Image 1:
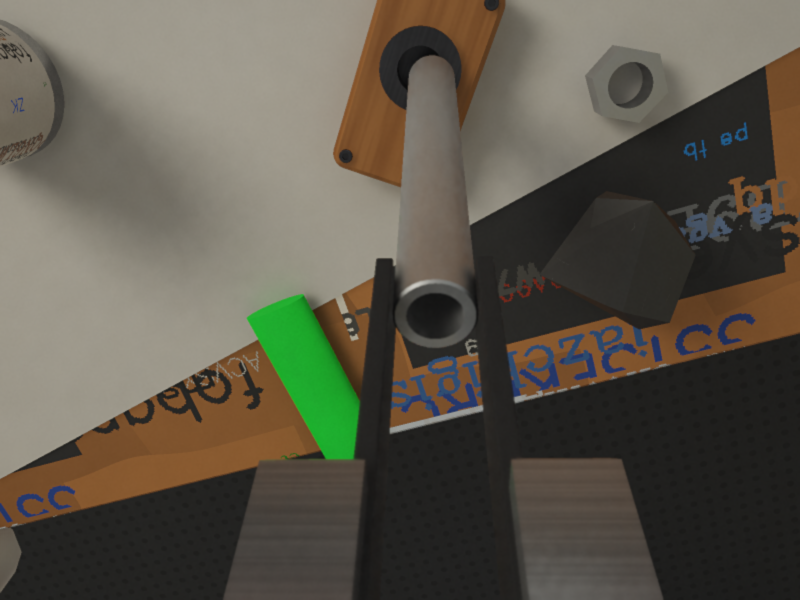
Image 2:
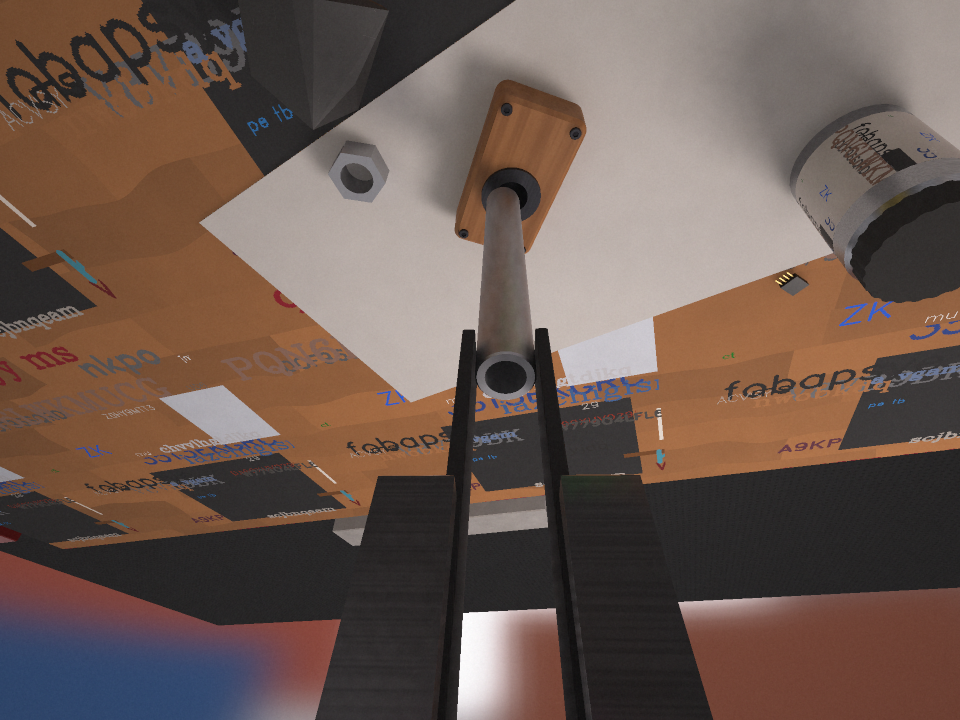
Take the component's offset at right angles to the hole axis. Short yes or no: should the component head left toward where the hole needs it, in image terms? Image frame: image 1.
Yes
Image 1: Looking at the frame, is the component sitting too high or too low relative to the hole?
Too low
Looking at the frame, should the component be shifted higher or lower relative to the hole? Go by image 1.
Higher
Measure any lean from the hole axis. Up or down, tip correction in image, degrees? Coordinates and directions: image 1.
Down 13°
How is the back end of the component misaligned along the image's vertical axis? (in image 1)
Tilted down
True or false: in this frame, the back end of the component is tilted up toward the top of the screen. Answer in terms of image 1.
False
